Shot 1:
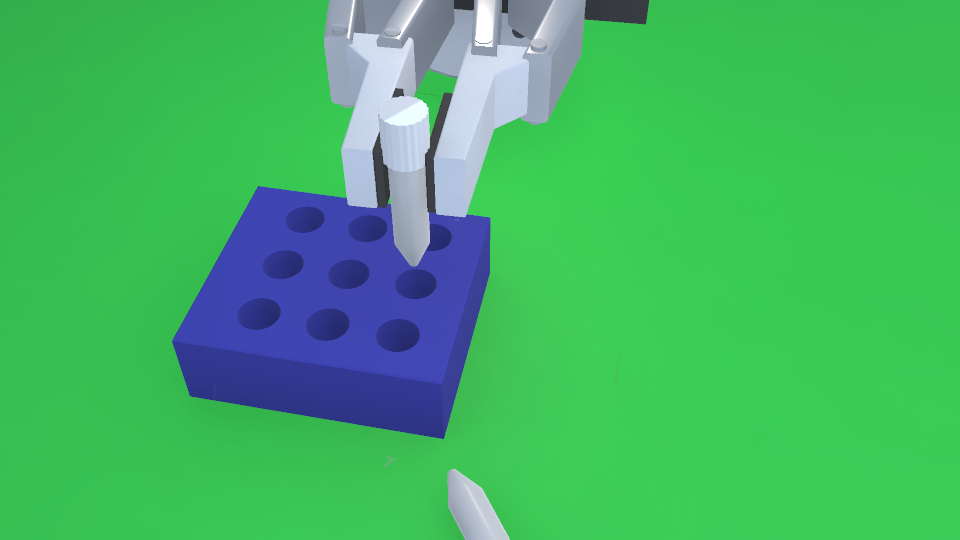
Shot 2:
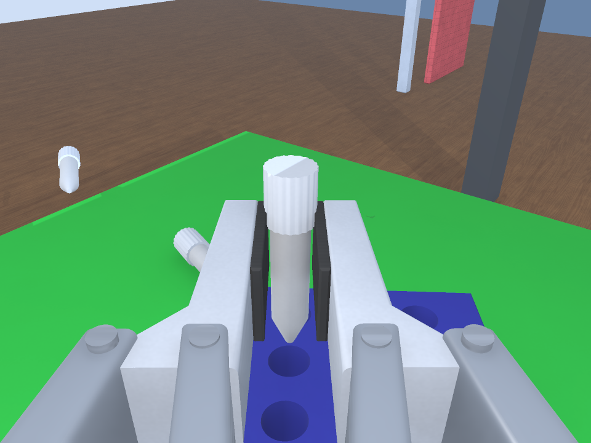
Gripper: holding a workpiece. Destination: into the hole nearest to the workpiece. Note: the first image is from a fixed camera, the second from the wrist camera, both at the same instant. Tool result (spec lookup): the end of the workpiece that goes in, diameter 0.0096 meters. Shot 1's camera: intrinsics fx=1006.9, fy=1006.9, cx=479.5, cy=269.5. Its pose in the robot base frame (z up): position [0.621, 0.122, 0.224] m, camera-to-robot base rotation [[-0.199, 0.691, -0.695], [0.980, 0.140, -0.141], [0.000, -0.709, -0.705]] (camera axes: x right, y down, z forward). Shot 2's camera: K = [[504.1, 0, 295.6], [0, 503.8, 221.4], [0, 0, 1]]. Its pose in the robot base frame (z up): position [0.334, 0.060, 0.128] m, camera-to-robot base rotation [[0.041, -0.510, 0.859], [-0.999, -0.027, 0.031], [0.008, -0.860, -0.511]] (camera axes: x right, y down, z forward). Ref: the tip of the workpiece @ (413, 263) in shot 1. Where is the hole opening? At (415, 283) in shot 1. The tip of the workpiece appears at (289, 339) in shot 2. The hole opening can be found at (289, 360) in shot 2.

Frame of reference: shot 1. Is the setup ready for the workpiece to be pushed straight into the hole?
Yes. It's lined up and straight, so push it straight in.
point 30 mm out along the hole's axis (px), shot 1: (410, 202)
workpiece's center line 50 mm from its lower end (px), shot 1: (403, 113)
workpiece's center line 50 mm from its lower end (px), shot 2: (290, 169)
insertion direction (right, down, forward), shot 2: [-0.01, 0.86, 0.51]
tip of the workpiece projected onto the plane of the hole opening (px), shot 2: (289, 360)
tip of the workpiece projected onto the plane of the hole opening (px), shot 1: (415, 283)
